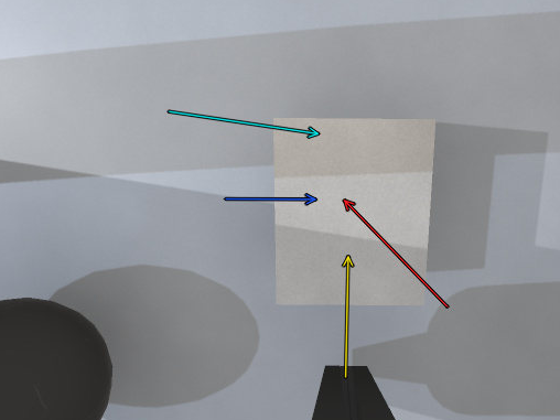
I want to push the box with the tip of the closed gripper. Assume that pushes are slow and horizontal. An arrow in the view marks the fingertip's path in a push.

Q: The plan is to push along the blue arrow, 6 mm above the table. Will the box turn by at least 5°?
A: No.
